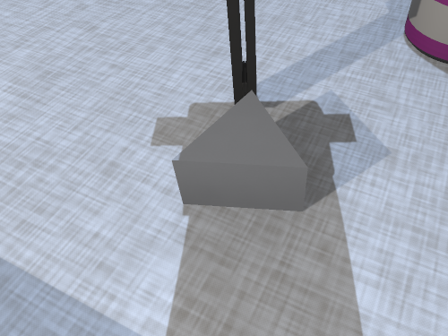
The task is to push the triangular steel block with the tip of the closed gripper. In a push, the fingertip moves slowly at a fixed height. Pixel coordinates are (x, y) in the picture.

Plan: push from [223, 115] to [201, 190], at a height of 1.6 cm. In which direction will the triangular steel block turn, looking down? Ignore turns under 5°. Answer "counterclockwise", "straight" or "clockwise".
counterclockwise
